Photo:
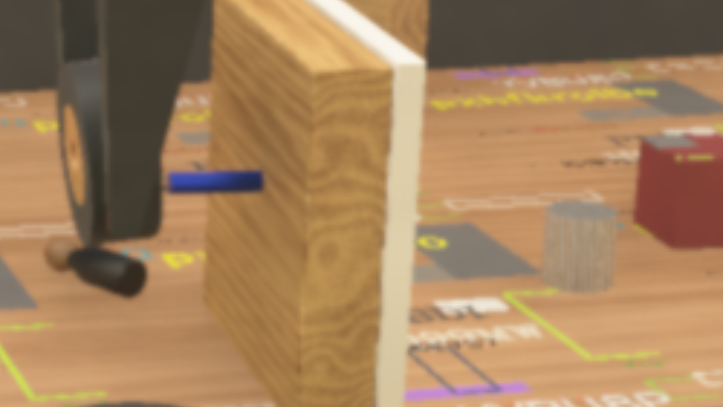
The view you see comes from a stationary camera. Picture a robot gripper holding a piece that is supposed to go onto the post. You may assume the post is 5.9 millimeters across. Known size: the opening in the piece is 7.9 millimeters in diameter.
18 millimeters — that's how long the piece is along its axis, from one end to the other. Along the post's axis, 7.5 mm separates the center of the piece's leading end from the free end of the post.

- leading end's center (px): (144, 146)
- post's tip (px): (168, 183)
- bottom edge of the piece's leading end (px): (155, 237)
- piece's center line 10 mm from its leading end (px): (105, 151)
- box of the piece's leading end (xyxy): [125, 55, 164, 237]
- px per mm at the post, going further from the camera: 0.9
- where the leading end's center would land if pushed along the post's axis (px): (173, 145)
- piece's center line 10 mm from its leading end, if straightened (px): (105, 147)
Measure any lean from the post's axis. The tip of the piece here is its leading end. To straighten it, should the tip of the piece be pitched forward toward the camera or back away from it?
The tip should be pitched back away from the camera.
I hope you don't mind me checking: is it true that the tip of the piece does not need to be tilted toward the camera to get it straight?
Yes
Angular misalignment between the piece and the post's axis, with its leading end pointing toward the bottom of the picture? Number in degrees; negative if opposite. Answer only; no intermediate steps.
-5
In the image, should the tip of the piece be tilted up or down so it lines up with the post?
down
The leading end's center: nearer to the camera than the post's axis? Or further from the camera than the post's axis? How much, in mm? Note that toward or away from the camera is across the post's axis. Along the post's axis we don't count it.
Hard to tell from this view: somewhere between 10 mm nearer and 5 mm further. A closer look or another angle would help.
